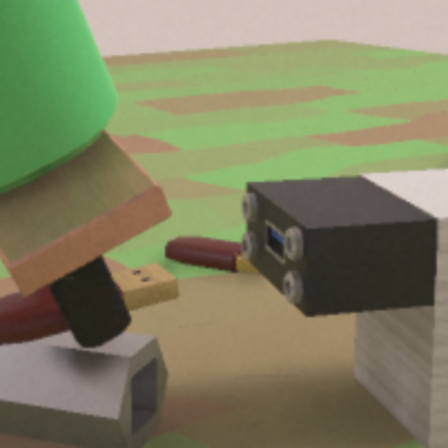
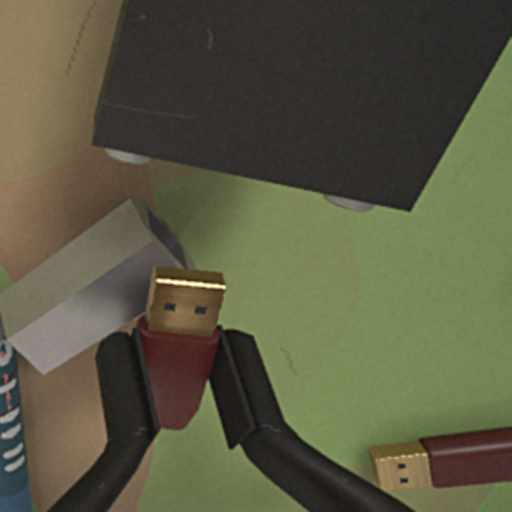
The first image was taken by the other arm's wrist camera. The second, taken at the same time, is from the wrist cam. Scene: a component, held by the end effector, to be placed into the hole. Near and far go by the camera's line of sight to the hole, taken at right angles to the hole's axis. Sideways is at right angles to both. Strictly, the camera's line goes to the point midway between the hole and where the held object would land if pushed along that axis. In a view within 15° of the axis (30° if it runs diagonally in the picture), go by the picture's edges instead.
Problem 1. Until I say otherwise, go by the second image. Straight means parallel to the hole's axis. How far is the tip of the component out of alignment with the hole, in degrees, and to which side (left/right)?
6 degrees, left

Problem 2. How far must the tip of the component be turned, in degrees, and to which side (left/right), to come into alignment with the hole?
6 degrees, right

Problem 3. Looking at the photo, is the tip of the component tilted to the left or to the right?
To the left.

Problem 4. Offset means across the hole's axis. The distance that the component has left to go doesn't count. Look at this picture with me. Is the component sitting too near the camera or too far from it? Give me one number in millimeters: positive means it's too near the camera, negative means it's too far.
-6.3 mm

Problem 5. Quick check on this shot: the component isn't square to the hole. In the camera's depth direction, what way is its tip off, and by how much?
Toward the camera, 9°
